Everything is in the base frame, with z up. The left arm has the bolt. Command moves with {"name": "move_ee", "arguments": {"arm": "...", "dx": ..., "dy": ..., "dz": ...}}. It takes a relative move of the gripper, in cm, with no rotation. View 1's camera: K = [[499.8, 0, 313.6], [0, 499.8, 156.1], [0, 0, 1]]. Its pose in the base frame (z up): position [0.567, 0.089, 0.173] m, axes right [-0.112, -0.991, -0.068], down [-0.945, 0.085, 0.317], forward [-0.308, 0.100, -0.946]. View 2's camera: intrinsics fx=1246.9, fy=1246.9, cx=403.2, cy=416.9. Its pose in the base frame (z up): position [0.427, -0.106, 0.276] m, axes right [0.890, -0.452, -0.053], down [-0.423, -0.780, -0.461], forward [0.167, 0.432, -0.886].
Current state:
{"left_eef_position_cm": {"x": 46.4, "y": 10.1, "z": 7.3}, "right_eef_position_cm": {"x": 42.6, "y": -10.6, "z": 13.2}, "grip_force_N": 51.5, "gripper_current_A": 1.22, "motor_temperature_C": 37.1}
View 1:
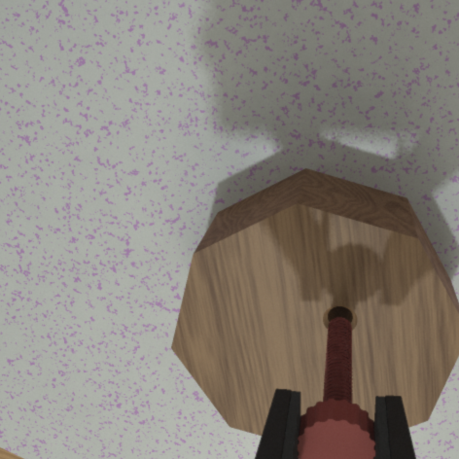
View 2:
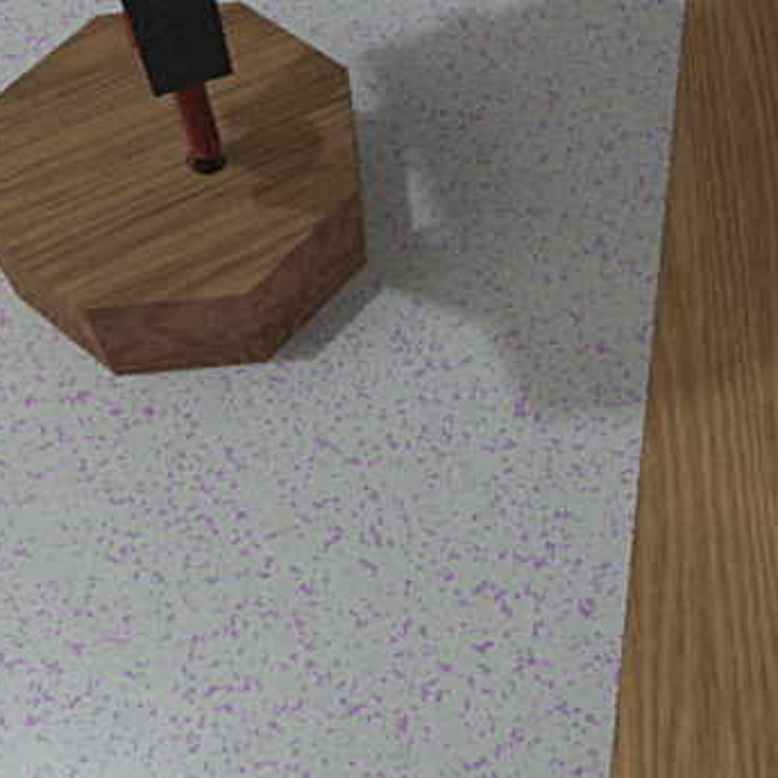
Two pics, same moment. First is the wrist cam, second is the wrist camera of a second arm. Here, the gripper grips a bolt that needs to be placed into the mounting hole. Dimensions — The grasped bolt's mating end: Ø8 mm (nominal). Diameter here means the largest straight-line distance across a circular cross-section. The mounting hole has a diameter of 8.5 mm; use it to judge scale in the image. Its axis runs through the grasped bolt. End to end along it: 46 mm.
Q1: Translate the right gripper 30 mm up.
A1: {"name": "move_ee", "arguments": {"arm": "right", "dx": 0.0, "dy": 0.0, "dz": 3.0}}
